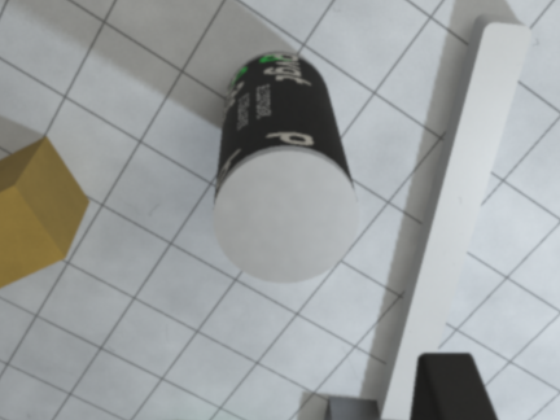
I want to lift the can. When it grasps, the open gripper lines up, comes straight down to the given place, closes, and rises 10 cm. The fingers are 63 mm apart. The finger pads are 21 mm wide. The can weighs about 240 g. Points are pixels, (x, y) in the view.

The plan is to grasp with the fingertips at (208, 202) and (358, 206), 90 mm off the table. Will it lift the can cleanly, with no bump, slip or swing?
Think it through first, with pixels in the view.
Way in: clear.
The fingers overlap it by 44 mm from their tips.
Width at the pads: 51 mm
Once gripped, the pads press on it about 10° from head-on.
Weight: about 240 g
Center of mass: (280, 152), 14 mm horizontally from the middle of where it's gripped
The pads can hold that.
Answer: Yes.
